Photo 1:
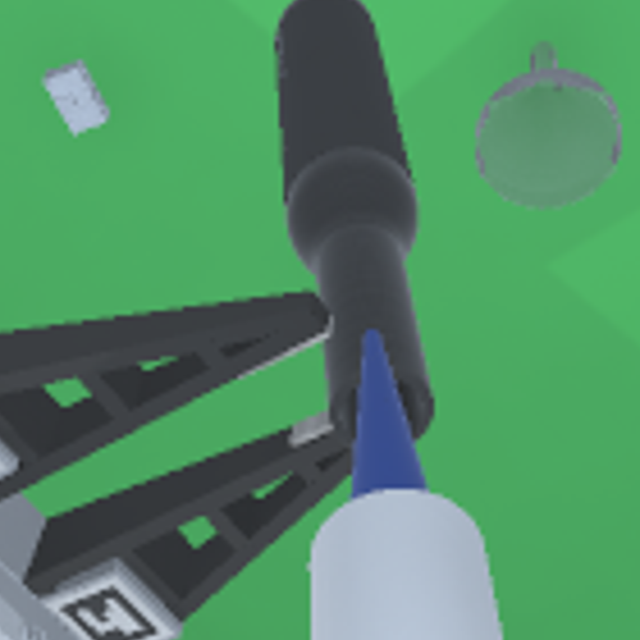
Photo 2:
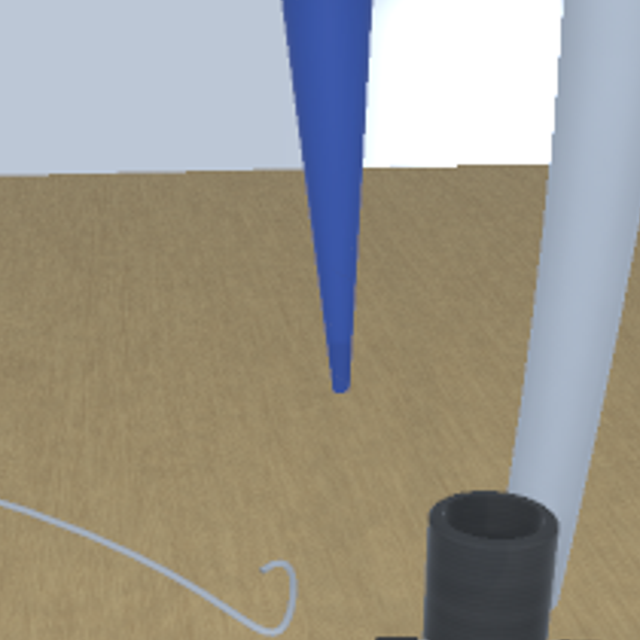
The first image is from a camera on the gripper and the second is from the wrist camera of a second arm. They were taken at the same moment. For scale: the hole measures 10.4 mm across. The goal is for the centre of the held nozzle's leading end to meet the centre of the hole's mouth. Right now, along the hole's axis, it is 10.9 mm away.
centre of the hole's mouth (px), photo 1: (382, 413)
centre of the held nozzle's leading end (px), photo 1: (372, 336)
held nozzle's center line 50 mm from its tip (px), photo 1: (404, 625)
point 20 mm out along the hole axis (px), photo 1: (396, 508)
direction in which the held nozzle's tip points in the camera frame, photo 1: [0.03, -0.58, 0.82]
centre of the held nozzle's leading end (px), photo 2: (341, 390)
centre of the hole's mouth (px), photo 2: (493, 516)
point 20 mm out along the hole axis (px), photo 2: (507, 324)
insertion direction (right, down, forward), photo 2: [0.00, 0.92, 0.38]
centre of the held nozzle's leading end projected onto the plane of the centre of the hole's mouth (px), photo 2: (340, 483)
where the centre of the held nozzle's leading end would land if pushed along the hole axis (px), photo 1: (365, 290)
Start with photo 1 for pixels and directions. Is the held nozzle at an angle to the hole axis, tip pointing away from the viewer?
yes
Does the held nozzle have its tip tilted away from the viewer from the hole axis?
yes
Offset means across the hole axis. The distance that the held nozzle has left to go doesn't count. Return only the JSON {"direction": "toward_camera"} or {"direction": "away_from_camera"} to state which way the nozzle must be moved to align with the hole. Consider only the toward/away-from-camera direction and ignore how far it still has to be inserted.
{"direction": "away_from_camera"}
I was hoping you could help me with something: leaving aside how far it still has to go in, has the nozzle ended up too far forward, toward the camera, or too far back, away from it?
forward
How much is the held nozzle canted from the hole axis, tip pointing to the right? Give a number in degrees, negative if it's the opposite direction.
1
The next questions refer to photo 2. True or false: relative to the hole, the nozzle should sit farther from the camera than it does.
False
